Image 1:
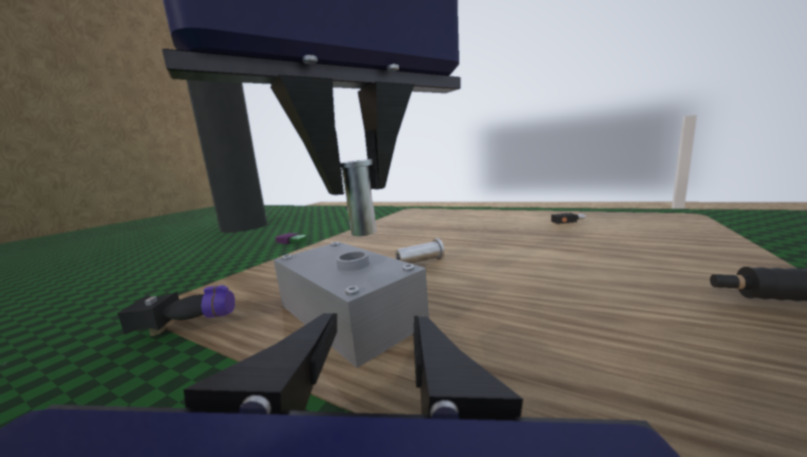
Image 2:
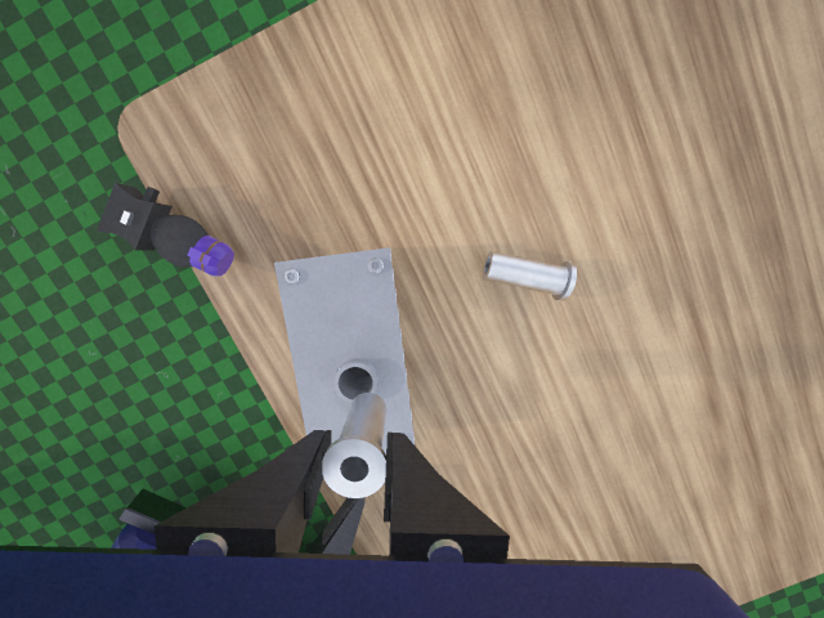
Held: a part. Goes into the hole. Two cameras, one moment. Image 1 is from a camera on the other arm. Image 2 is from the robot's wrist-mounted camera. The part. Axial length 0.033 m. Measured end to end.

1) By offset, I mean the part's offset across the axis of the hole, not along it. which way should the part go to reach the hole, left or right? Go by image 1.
left
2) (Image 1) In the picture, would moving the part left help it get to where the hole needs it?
Yes
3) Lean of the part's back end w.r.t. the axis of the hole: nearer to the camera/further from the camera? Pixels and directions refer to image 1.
nearer
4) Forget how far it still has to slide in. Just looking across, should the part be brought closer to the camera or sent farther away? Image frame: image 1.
farther away
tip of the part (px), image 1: [364, 232]
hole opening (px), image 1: [352, 255]
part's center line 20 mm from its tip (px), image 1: [358, 190]
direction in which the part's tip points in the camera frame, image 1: [0.09, 0.96, 0.27]
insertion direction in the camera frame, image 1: [0.08, 0.97, 0.23]
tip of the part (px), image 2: [368, 409]
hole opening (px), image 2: [355, 383]
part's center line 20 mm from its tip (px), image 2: [361, 441]
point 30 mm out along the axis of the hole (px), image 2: [344, 421]
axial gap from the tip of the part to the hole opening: 11.3 mm
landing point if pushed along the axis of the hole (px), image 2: [370, 396]
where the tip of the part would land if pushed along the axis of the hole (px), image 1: [366, 255]
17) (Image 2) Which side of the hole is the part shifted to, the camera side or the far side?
The far side, 3.4 mm.
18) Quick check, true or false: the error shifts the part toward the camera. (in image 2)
False
